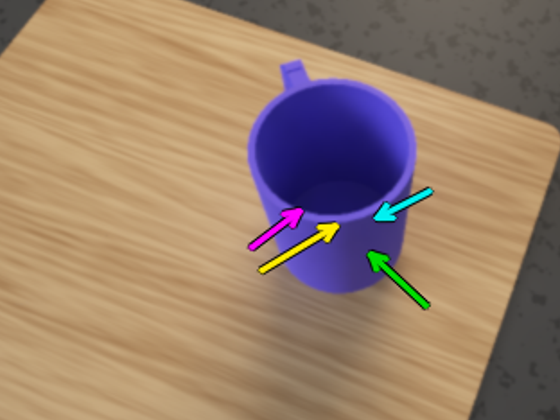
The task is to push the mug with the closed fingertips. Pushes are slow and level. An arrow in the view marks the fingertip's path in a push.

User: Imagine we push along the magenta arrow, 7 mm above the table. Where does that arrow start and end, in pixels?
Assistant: From (251, 247) to (299, 211)

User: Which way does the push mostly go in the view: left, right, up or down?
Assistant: right

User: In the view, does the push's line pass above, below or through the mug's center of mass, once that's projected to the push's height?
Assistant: Above it

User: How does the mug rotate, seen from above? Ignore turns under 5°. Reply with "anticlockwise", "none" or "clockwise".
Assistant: clockwise
